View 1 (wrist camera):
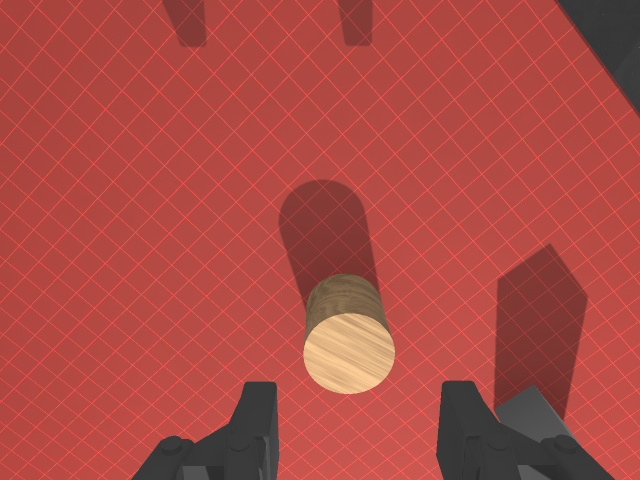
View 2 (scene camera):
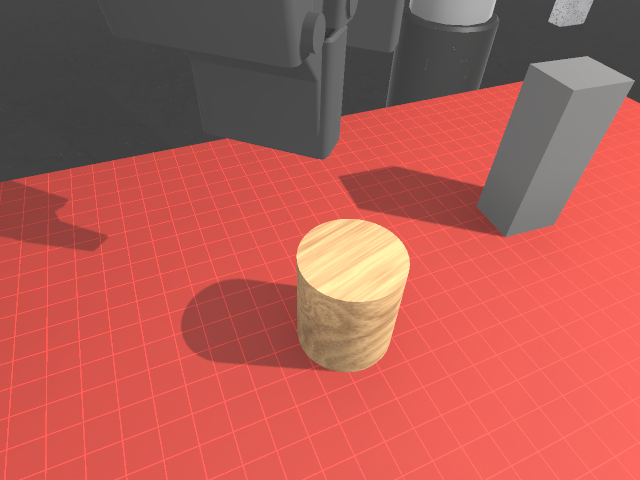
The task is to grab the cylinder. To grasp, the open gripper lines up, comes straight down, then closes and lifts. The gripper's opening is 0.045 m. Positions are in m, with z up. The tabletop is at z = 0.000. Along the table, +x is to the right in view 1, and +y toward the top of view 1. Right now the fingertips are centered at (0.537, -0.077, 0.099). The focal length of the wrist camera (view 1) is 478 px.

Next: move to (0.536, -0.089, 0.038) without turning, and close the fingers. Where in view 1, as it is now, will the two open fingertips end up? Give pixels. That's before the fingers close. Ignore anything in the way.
(290, 347) and (400, 346)

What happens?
It's held firmly, and lifts cleanly.
